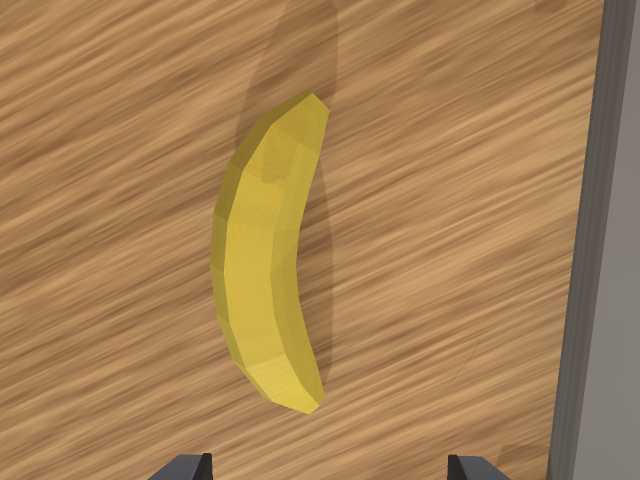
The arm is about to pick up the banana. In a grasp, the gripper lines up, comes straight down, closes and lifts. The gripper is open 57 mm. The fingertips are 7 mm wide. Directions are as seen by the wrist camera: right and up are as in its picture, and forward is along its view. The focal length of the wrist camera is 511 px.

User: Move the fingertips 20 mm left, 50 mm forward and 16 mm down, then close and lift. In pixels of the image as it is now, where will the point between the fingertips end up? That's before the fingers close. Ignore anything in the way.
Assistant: (266, 448)

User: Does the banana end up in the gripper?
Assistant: No.

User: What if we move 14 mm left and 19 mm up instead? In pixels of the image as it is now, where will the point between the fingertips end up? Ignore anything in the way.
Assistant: (273, 387)

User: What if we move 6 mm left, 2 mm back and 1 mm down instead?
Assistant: (304, 477)
